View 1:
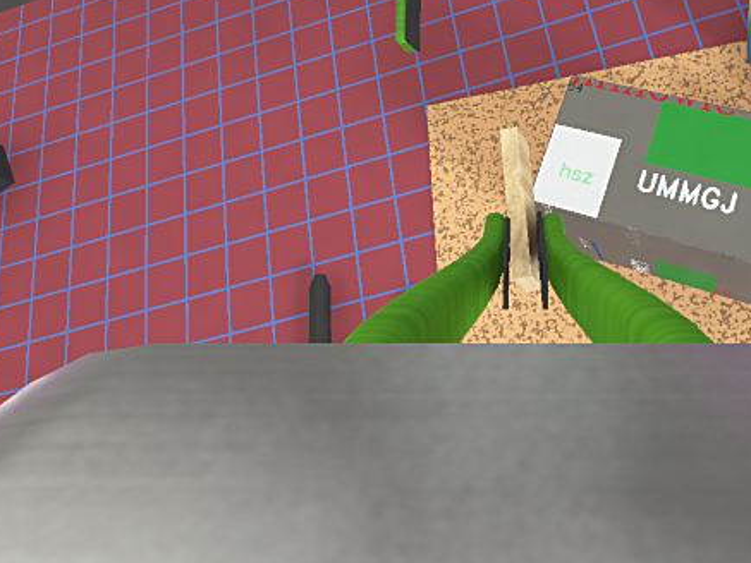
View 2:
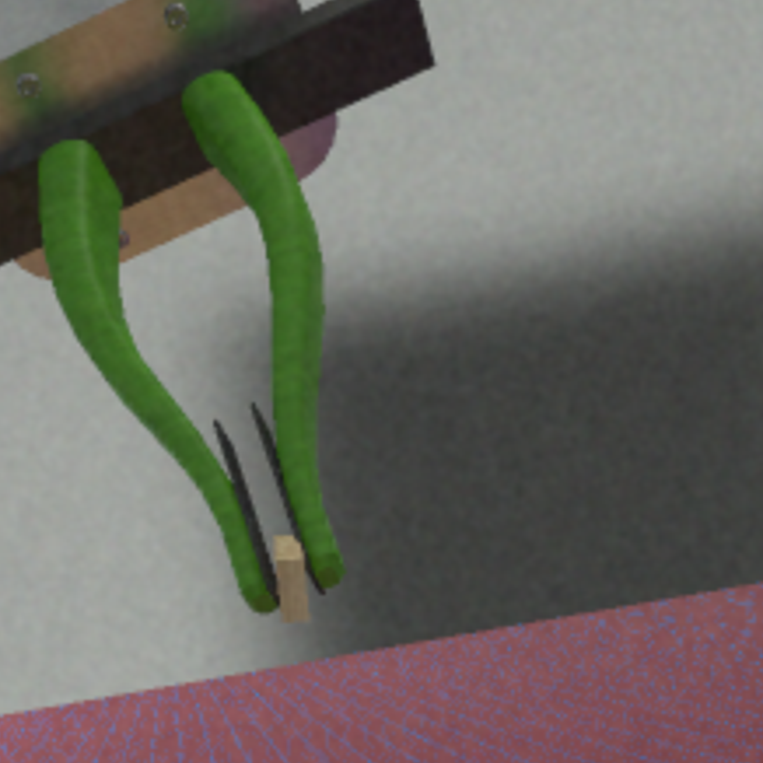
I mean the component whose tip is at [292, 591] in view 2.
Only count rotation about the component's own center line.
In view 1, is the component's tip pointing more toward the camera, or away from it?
Away
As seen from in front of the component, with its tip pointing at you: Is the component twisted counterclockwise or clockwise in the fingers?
Clockwise
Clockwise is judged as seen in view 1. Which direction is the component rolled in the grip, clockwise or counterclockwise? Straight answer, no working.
Counterclockwise
